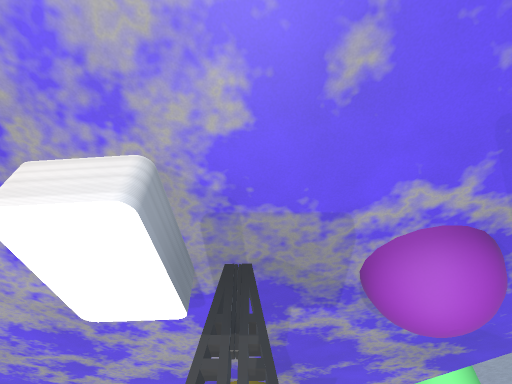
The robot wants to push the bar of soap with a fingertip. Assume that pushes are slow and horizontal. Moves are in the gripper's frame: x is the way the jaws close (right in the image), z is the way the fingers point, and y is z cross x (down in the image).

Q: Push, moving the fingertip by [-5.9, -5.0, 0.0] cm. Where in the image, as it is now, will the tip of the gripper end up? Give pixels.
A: [68, 193]

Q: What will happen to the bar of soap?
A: It slides, and turns counterclockwise by about 30° (seen from above).
